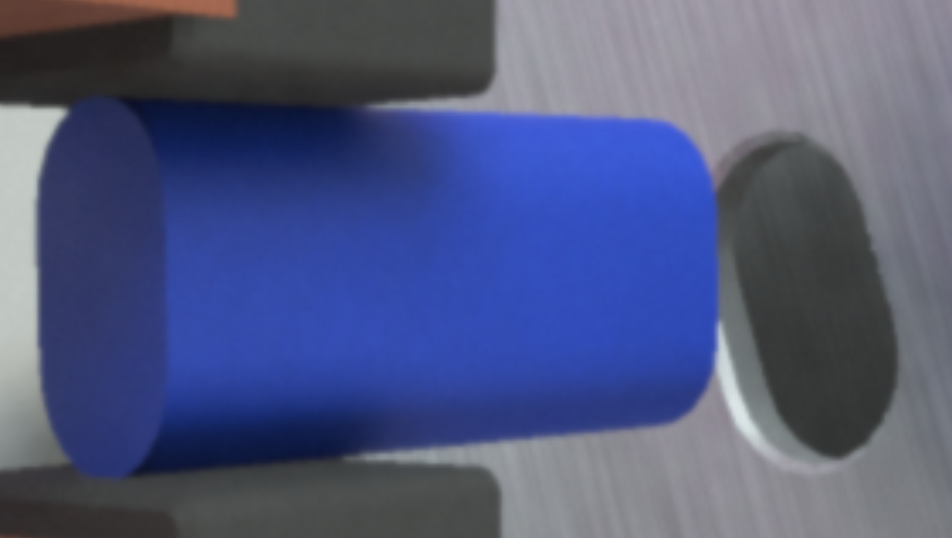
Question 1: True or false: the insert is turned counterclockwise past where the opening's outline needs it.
False
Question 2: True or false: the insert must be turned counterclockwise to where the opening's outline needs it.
True
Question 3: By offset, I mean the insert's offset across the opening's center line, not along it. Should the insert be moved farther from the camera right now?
No
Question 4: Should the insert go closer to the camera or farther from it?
Closer
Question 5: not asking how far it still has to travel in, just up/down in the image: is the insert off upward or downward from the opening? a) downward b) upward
b
